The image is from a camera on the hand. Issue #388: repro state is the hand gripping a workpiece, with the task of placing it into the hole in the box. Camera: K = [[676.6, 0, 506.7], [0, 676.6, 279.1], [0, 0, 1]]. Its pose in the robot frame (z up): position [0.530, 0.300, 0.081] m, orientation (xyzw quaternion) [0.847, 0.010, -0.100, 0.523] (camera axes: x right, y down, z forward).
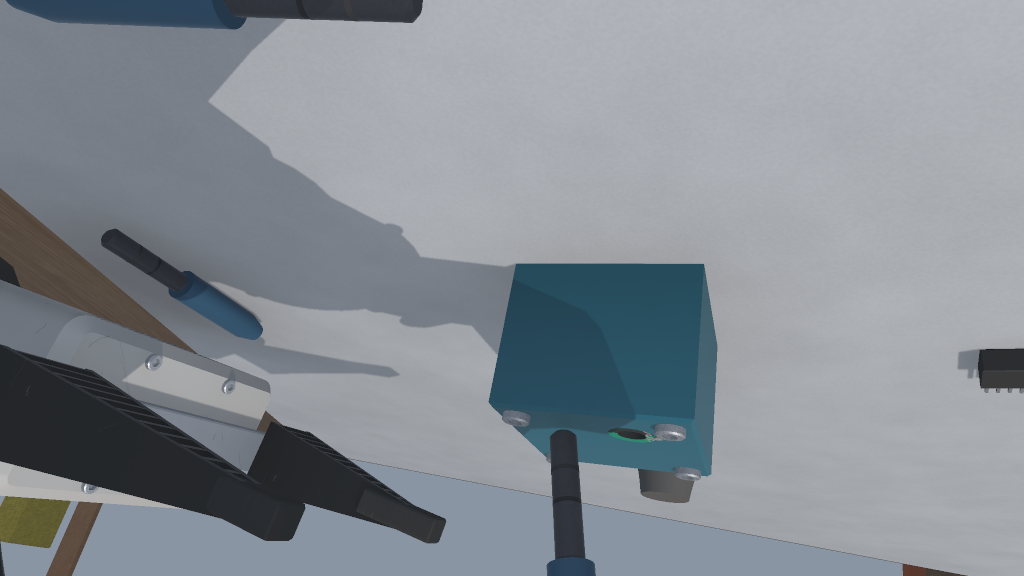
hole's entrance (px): (631, 435)
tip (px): (562, 433)
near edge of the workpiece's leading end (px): (562, 429)
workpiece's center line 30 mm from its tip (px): (570, 565)
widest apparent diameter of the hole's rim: 29 px
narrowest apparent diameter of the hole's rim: 7 px
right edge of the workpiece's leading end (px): (572, 433)
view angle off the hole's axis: 75°
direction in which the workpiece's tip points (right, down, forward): [0.00, -0.76, 0.65]
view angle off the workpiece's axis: 62°
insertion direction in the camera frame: [0.18, -0.88, 0.43]
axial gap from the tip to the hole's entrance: 3 mm
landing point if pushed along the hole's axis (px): (564, 423)
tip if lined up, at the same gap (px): (630, 446)

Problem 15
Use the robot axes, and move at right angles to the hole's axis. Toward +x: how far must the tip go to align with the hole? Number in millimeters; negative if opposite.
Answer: +16

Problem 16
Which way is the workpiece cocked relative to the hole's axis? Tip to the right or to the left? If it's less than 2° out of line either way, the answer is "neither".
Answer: left

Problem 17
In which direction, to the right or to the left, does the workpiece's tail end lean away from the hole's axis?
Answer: right

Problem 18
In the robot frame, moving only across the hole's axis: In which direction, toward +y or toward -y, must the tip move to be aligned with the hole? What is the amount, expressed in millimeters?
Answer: -y, 2 mm

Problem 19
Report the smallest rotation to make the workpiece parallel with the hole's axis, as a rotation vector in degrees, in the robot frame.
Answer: [14, -11, 0]

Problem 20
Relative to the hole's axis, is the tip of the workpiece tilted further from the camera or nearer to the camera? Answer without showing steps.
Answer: further

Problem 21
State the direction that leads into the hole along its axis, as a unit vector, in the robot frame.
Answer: [0.00, 0.00, -1.00]

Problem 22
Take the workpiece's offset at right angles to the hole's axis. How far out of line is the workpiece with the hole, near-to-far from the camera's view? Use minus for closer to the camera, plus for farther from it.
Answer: -2 mm

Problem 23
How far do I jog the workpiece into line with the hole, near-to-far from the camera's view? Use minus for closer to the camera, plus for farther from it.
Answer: +2 mm

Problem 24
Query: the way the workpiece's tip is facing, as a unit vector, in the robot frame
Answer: [-0.20, -0.23, -0.95]
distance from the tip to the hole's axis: 16 mm
